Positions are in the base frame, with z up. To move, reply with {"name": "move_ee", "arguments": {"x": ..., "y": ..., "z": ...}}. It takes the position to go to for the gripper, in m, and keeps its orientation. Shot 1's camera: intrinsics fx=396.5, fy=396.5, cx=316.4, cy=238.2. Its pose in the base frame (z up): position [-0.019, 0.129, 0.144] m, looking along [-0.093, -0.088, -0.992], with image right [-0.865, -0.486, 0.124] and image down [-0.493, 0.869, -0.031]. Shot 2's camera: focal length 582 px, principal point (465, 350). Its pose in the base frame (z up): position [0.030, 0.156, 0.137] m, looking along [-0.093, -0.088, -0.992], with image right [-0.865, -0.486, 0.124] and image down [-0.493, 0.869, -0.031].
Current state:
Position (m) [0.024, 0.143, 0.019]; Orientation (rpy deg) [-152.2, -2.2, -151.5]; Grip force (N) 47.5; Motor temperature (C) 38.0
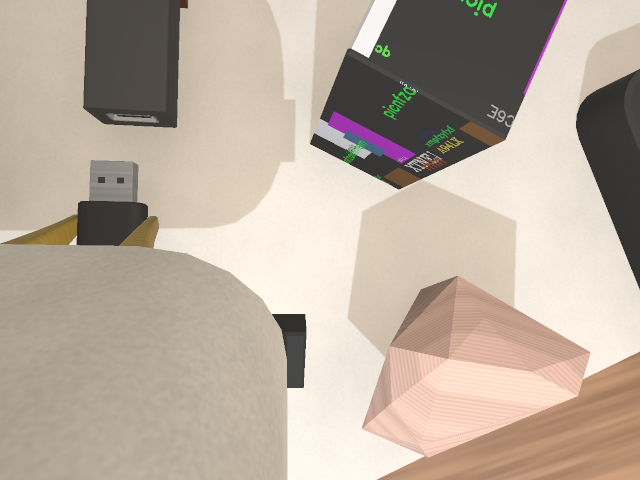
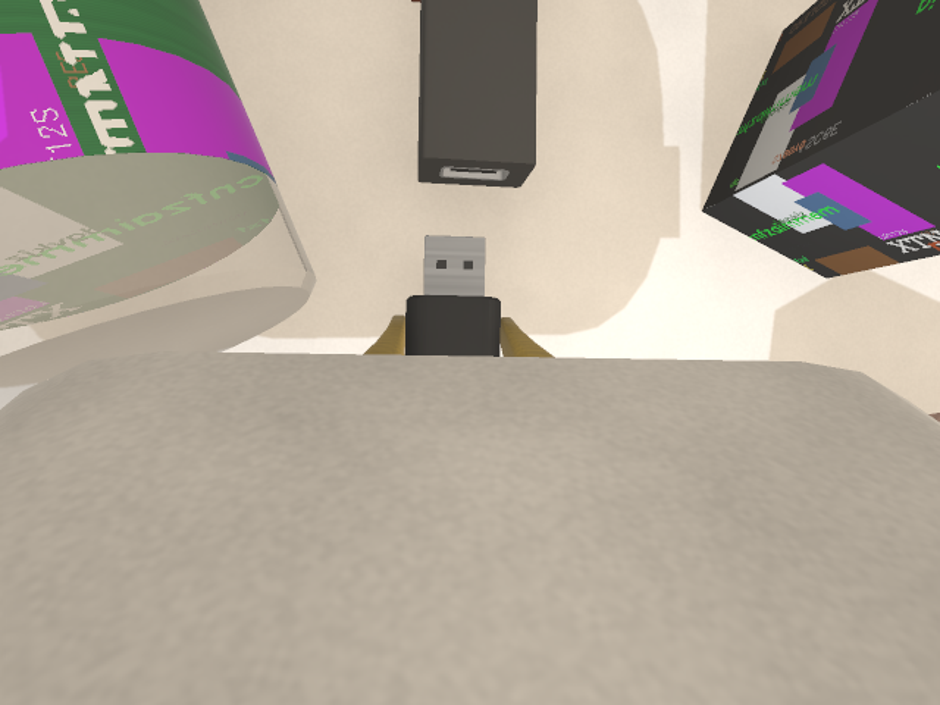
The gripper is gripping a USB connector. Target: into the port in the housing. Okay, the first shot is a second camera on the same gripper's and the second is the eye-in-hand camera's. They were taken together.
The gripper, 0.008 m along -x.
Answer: {"name": "move_ee", "arguments": {"x": 0.016, "y": 0.143, "z": 0.019}}
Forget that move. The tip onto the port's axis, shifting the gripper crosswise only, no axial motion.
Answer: {"name": "move_ee", "arguments": {"x": 0.020, "y": 0.141, "z": 0.017}}
